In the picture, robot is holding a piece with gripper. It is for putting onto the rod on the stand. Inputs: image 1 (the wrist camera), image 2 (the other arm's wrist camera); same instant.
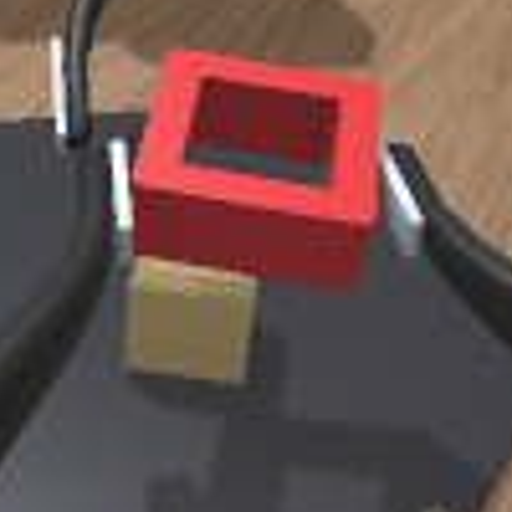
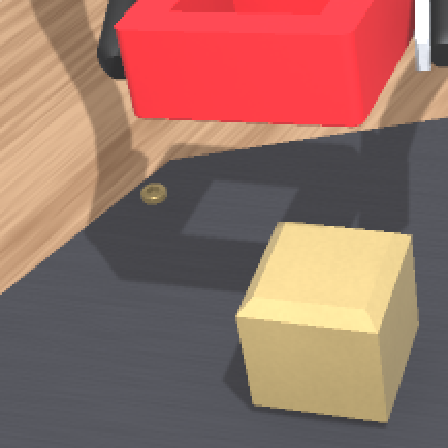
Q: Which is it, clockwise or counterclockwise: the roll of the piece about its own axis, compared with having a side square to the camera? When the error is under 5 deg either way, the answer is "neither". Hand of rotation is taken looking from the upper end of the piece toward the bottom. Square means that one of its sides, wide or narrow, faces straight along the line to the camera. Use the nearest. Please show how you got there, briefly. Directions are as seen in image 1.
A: Across its bottom, its midline runs from (143, 179) to (360, 217)
Square to the camera, that would run from (143, 178) to (360, 218)
So it's rolled about 1° counterclockwise
Answer: neither

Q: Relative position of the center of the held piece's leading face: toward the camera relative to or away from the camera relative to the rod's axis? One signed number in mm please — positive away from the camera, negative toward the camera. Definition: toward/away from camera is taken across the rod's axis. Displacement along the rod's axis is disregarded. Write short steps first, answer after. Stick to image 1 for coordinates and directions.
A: Image 1: bottom at (251, 199), rod at (199, 247)
Image 2: bottom at (283, 67), rod at (324, 264)
Let g be the gap along the axis, d the offset away from image 1's camera, and s the offset to the right in image 1
s ≈ 7.0 mm
In image 1 it looks 7.2 mm out along the axis: 0.81 g + 0.58 d - 0.01 s = 7.2
In image 2 it looks 26.3 mm out along the axis: 0.75 g - 0.63 d + 0.2 s = 26.3
Solving: g = 20.1 mm, d = -15.6 mm
Answer: -15.6

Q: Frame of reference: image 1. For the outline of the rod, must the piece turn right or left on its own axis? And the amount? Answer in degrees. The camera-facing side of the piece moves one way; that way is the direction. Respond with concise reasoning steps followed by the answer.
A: Across its bottom, its midline runs from (143, 179) to (360, 217)
Matched to the rod, that would run from (142, 180) to (360, 216)
So it's rolled about 1° left
Answer: Right, 1 deg

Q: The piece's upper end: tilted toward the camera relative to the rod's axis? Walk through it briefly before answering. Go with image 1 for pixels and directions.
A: Bottom at (251, 199)
10 mm back along its center line: (262, 143)
If it were straight, that would be at (258, 137)
The difference has a component of 5.1 px toward the camera
At about 3.78 px/mm, that's 5.1 / 3.78 = 1.3 mm
Its upper end leans asin(1.3 / 10) = 7° that way, so its bottom points away from the camera
Answer: Yes

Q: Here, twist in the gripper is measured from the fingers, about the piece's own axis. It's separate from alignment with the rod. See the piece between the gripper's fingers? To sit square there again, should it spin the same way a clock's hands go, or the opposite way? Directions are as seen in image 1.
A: It should spin the opposite way to a clock's hands, by 13°.

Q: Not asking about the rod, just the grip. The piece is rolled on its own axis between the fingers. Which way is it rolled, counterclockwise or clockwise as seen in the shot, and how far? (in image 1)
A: Clockwise, 13°

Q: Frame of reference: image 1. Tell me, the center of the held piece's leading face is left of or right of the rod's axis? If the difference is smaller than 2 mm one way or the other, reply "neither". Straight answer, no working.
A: Right

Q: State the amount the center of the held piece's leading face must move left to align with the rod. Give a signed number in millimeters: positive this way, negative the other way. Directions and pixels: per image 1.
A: +7.0
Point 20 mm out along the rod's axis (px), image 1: (208, 138)
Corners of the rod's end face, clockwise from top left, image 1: (159, 214), (251, 225), (243, 281), (144, 269)
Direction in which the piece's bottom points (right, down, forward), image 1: [-0.04, 0.83, 0.56]
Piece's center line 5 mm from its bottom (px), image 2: (277, 32)
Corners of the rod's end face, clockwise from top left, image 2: (285, 221), (393, 232), (365, 309), (252, 296)
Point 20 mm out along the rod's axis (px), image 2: (307, 143)
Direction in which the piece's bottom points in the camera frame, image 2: [0.10, 0.82, 0.57]
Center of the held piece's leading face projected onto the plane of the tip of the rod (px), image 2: (300, 186)
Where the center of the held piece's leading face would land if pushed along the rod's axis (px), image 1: (239, 312)

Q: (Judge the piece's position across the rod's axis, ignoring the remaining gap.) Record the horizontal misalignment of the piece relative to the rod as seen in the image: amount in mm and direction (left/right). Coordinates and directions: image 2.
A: 1.7 mm left

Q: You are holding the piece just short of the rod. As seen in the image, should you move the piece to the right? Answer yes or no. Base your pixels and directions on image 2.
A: Yes
